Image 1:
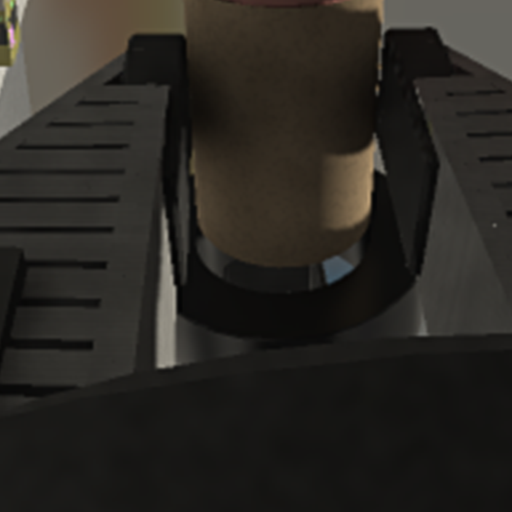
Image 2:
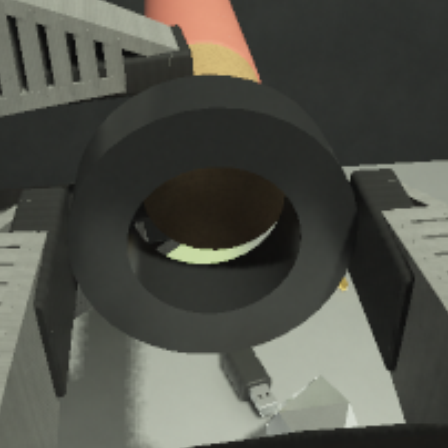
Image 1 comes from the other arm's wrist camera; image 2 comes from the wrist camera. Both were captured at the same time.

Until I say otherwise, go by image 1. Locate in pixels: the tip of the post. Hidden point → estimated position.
(283, 210)

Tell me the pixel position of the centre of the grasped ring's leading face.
(283, 232)

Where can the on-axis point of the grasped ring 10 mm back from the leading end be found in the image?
(285, 281)

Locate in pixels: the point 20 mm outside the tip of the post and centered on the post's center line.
(283, 307)

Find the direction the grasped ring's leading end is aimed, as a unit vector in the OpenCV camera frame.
[-0.04, -0.89, -0.46]

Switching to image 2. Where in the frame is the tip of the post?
(217, 188)

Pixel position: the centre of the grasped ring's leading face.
(207, 199)

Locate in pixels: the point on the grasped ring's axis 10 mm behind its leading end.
(212, 231)

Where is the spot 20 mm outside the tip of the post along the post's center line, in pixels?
(230, 261)

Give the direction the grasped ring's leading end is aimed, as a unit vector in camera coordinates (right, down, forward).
[-0.10, -0.48, 0.87]

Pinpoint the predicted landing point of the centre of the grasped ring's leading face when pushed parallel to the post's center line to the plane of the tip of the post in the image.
(206, 191)

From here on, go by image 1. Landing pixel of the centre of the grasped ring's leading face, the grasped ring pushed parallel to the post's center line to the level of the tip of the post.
(283, 218)

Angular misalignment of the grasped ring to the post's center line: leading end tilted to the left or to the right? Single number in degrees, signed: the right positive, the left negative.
-2

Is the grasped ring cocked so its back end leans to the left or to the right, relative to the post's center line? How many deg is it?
Right, 2°

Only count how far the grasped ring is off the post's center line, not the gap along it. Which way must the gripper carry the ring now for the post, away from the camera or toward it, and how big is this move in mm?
Away from the camera, 2.0 mm.
